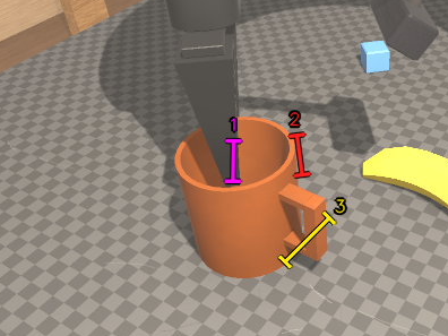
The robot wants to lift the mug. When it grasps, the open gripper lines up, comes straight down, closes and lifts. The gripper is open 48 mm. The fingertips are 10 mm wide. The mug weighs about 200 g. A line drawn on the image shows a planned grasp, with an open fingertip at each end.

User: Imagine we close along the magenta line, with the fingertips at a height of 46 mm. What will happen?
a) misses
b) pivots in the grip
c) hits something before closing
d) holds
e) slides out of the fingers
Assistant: d
